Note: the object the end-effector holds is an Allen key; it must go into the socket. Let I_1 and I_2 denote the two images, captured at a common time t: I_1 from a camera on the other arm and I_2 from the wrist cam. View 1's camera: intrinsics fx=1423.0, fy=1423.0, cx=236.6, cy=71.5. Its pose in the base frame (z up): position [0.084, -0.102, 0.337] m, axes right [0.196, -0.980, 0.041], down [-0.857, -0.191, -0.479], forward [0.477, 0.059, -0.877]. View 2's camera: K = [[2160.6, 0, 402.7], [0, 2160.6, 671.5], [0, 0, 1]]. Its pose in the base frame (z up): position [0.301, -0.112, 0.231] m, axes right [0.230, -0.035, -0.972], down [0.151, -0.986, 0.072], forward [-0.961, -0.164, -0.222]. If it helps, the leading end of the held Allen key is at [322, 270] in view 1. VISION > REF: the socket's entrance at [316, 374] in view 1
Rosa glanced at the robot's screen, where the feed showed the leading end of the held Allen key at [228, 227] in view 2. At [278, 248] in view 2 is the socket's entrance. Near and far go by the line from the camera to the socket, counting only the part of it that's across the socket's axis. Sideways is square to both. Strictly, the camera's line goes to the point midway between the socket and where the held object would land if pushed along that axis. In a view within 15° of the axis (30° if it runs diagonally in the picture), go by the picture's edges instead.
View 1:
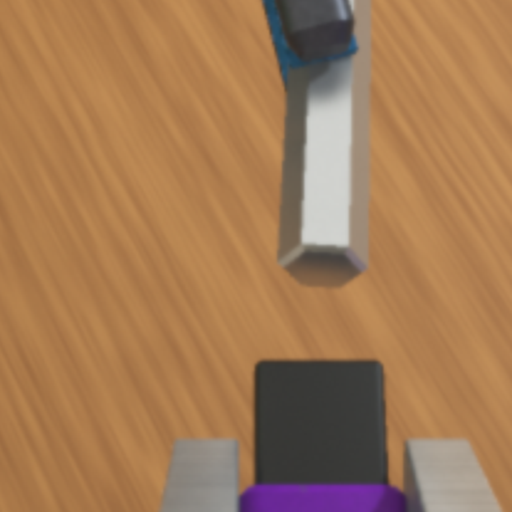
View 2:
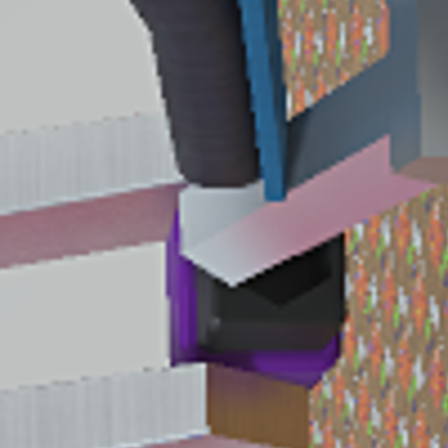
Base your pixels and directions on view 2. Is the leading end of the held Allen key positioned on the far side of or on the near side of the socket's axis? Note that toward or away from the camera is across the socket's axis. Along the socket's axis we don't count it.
Near side
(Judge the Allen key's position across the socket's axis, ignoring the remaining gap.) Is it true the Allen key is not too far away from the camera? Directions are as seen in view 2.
Yes
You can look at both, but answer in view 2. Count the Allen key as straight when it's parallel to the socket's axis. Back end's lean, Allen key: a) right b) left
a
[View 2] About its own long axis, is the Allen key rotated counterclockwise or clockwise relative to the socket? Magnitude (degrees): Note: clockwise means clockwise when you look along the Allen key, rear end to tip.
0°
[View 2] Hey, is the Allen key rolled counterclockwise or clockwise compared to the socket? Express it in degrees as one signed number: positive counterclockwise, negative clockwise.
0
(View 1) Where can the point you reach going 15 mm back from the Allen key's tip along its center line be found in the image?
[326, 145]
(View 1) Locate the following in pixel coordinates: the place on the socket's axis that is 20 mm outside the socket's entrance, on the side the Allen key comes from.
[311, 186]
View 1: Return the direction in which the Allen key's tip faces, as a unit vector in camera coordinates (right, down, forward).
[-0.07, 0.79, -0.62]
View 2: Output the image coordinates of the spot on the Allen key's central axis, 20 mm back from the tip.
[318, 175]
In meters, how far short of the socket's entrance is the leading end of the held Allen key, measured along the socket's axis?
0.0090 m
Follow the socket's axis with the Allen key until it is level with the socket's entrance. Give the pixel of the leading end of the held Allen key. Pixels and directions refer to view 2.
[215, 254]
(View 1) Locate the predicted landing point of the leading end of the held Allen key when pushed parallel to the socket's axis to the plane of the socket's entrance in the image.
[325, 360]
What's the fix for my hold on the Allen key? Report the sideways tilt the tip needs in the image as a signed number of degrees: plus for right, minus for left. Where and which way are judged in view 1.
3°
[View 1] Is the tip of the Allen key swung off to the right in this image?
No.
